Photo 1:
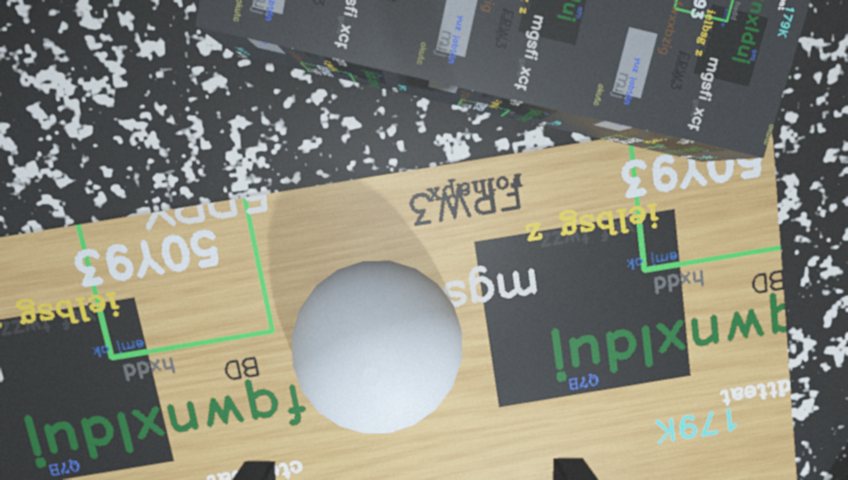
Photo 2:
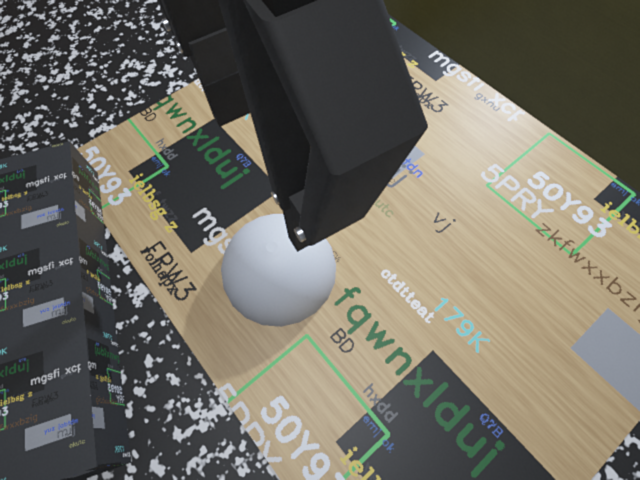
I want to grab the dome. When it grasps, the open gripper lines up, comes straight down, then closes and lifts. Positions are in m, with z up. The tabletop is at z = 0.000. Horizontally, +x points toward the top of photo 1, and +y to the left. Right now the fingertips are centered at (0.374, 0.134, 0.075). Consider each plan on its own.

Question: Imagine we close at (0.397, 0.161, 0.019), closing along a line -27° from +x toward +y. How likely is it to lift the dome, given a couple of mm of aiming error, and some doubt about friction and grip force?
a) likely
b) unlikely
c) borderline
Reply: b

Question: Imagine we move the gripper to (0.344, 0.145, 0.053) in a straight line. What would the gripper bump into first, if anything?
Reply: Nothing

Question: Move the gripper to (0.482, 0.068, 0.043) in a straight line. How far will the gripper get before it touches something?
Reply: All the way
